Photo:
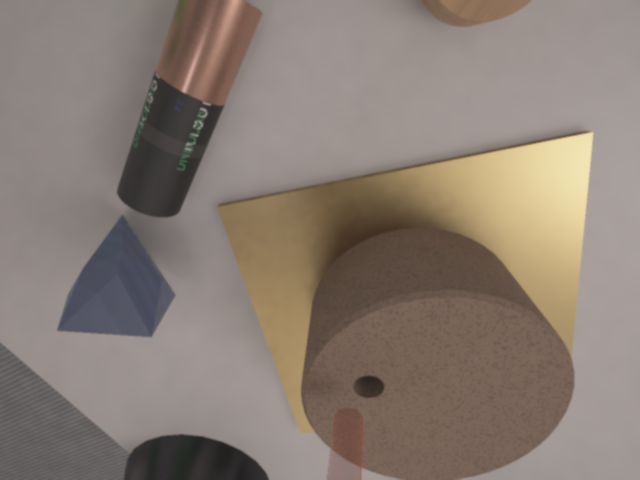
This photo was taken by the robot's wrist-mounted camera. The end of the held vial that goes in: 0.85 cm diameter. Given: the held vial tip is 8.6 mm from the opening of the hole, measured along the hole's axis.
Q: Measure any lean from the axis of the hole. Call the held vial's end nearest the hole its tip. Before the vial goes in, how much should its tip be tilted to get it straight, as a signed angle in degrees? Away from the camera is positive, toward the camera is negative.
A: -2°

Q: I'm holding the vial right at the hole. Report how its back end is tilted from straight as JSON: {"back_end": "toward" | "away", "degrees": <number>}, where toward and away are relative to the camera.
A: {"back_end": "toward", "degrees": 2}

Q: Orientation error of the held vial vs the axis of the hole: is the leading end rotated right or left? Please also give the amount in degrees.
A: right, 4 deg

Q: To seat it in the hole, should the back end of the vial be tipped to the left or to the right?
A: right

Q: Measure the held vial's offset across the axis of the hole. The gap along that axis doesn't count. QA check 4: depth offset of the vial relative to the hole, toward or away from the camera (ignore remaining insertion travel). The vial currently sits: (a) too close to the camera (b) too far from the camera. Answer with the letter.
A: b

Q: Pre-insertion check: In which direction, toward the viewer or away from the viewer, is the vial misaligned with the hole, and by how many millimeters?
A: Away from the viewer, 2.5 mm
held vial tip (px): [349, 416]
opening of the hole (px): [368, 387]
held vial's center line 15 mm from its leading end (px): [345, 466]
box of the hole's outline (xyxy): [353, 375, 384, 398]
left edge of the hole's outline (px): [353, 387]
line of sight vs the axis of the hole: 48 deg
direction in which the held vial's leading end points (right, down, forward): [0.14, -0.41, 0.90]
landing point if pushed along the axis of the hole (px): [348, 392]
